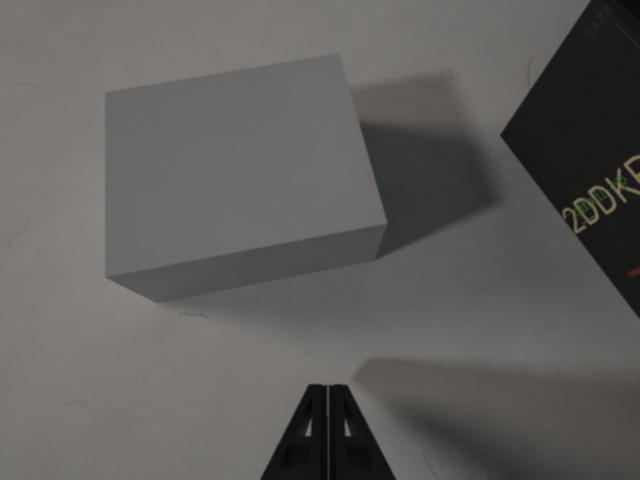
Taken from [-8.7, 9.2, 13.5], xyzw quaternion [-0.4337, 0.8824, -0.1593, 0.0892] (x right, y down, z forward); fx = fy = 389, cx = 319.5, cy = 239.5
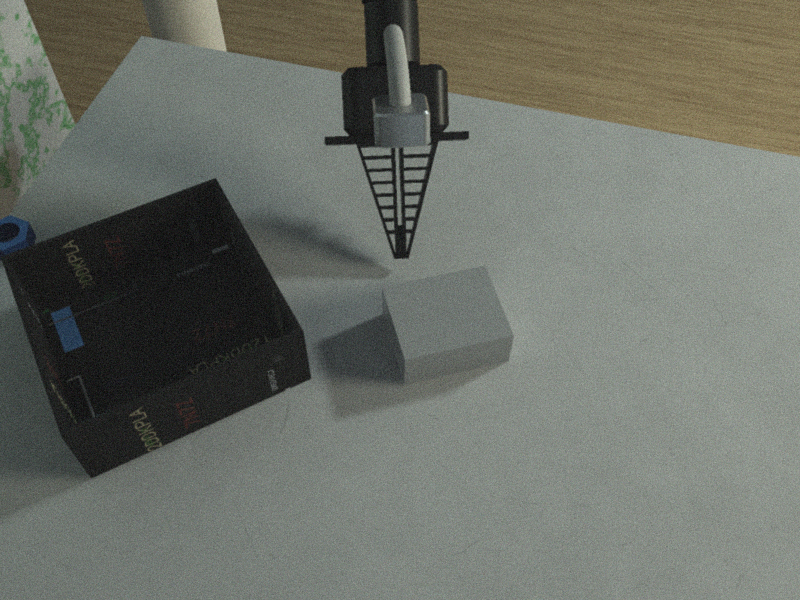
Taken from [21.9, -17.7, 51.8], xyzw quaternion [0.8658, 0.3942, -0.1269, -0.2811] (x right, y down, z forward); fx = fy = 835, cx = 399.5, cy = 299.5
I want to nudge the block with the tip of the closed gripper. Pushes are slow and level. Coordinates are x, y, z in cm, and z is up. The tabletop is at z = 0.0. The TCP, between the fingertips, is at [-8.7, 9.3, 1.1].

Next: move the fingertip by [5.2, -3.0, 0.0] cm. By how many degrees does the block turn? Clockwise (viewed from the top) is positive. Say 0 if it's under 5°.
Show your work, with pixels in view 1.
The push goes from [328, 391] to [303, 209].
In view 1, it goes mostly up.
The center of mass is at [246, 180]. Projected to the push's height, it's at [249, 189].
The push's line passes right of the center of mass.
Pushing up, right of the center of mass, turns it counterclockwise.
Answer: -14

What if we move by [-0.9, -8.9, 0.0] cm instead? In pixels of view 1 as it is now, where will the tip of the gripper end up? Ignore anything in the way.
[553, 240]
